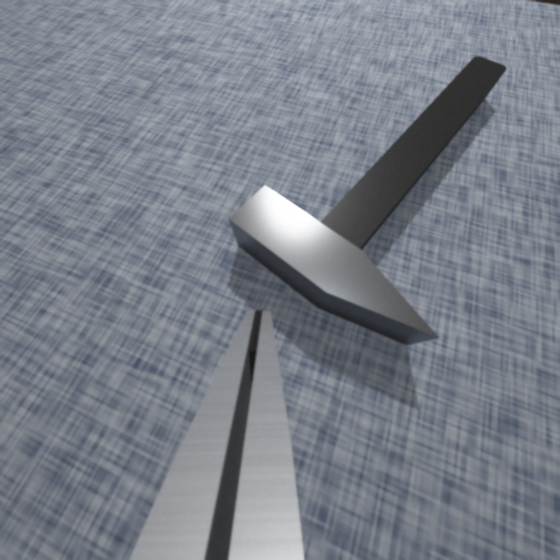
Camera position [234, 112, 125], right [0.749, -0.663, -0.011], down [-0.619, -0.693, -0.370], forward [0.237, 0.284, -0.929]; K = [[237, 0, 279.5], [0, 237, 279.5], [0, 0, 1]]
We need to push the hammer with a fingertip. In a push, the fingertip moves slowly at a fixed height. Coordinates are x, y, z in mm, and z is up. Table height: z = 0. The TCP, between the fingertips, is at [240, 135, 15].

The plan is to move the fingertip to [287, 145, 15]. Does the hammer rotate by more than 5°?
No

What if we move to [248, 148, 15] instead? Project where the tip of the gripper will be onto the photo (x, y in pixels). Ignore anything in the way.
[256, 295]

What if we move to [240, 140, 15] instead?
[252, 317]

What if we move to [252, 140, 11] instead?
[273, 302]

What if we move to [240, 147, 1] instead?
[247, 313]

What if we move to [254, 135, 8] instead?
[282, 309]

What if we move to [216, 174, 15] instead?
[172, 298]
